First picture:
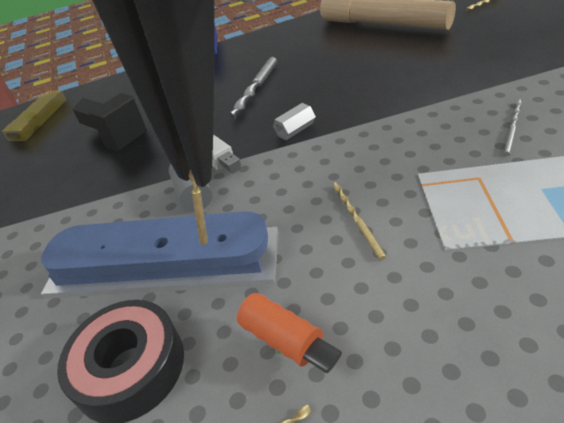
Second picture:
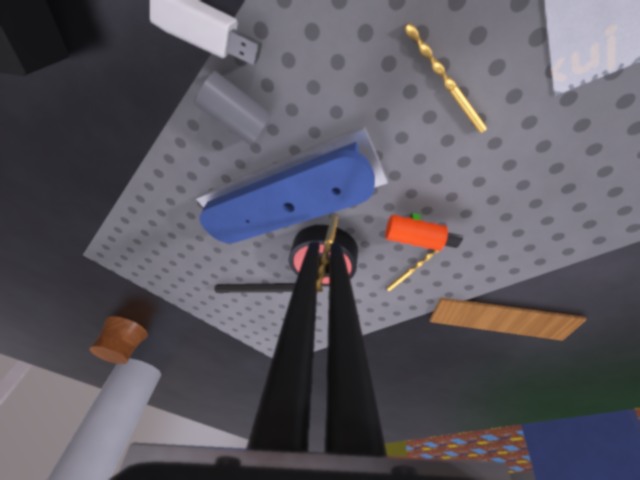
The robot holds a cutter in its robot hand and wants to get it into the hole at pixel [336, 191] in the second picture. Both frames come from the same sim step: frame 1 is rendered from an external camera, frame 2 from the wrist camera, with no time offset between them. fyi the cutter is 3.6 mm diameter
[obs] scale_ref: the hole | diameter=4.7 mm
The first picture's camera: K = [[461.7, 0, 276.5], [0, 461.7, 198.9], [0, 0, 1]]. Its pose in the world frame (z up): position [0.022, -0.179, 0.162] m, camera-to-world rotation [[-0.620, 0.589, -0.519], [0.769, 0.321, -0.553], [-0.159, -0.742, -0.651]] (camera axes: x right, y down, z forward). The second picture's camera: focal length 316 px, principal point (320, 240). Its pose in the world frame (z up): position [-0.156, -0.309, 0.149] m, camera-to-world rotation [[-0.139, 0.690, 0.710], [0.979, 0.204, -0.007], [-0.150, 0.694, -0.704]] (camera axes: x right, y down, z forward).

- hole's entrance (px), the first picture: (221, 238)
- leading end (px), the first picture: (203, 242)
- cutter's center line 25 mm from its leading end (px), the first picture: (196, 191)
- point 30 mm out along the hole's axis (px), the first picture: (204, 187)
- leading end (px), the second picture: (334, 217)
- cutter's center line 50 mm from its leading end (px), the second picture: (320, 278)
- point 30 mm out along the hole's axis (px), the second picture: (328, 231)
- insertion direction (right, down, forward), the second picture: [0.15, -0.69, 0.70]
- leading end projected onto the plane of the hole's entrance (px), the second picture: (336, 208)
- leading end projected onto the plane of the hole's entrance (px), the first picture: (208, 254)
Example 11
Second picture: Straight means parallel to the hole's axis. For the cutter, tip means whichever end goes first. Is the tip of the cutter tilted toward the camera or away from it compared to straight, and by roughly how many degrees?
Away from the camera, 12°
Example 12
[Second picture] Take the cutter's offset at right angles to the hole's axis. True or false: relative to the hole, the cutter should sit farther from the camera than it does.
False
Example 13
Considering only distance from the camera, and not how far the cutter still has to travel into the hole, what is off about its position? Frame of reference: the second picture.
It is too far from the camera
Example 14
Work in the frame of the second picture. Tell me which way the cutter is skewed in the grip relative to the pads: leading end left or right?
right
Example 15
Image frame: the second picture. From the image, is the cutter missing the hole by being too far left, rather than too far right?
No
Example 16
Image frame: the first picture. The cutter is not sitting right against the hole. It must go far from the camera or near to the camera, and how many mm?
Far from the camera, by 7.2 mm.
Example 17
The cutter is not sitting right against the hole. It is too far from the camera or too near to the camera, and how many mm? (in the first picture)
Too near to the camera, by 7.2 mm.
